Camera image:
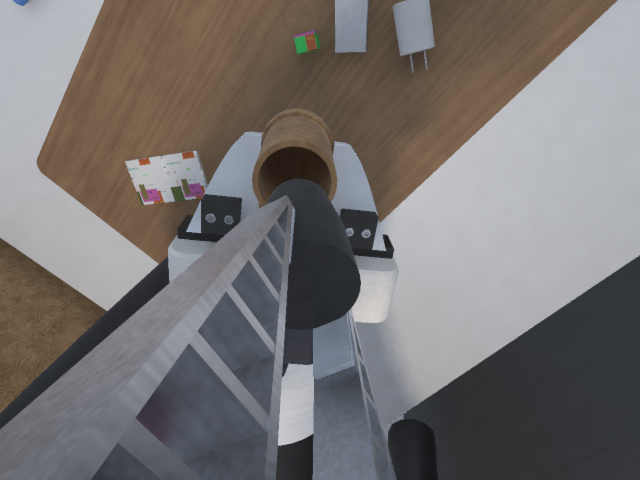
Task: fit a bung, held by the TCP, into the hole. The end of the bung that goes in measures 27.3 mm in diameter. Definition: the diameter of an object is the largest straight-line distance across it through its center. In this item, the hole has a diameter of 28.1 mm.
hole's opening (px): [294, 182]
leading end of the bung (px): [298, 206]
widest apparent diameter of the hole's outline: 74 px
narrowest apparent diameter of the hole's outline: 69 px
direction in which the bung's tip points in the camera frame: [-0.07, -0.55, 0.83]
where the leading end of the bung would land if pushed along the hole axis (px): [299, 186]
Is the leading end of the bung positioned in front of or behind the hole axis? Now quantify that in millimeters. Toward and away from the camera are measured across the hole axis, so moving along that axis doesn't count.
behind, 1.4 mm
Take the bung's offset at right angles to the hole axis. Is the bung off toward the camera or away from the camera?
away from the camera
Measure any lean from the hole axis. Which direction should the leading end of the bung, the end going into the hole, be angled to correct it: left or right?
right
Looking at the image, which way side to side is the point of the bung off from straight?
Left
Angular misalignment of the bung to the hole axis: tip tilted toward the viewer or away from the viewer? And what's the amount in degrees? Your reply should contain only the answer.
toward, 4°
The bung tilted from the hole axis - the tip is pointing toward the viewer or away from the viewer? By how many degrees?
toward, 4°
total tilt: 5°
